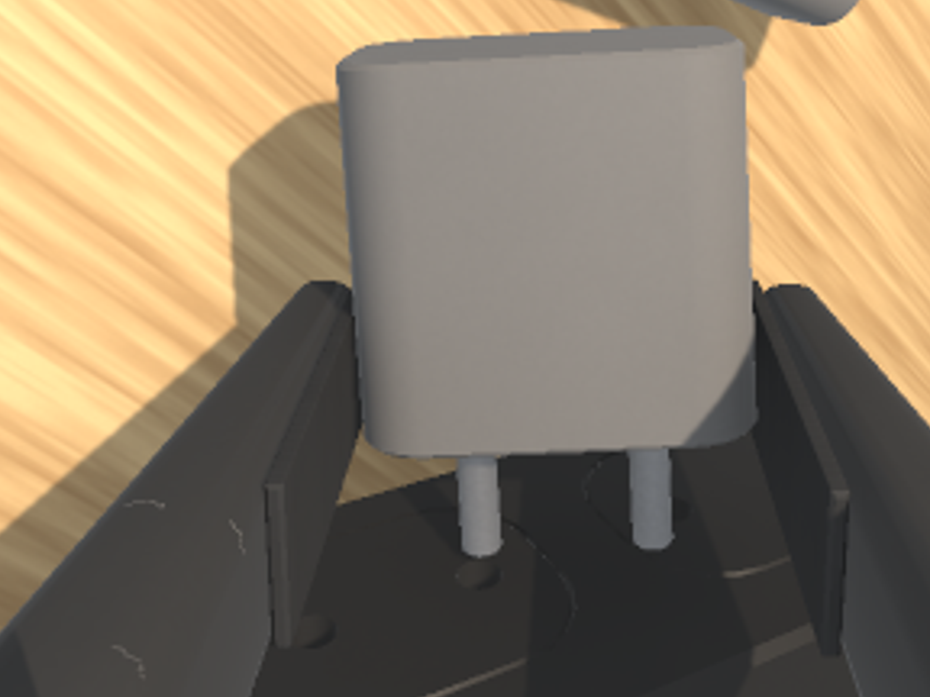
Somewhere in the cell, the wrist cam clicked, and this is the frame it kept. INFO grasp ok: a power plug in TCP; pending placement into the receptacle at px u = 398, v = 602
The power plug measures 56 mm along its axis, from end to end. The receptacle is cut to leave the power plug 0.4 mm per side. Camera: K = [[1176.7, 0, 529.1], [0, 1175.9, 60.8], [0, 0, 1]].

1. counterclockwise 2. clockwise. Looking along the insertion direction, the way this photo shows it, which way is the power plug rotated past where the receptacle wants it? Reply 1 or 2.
2
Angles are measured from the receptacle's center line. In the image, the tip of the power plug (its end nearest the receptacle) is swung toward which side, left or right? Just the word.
right
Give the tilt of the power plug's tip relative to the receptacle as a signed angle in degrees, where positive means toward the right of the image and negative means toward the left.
+3°
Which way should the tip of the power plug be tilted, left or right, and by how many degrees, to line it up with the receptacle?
Left, 3 degrees
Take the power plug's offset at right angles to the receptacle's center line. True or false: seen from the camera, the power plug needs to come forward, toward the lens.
True
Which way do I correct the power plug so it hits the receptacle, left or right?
left
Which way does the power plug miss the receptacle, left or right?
right
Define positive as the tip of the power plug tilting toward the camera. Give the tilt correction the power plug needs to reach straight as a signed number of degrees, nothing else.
-5
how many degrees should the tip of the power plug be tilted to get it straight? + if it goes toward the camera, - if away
-5°
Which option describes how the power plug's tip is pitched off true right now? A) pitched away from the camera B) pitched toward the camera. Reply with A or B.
B
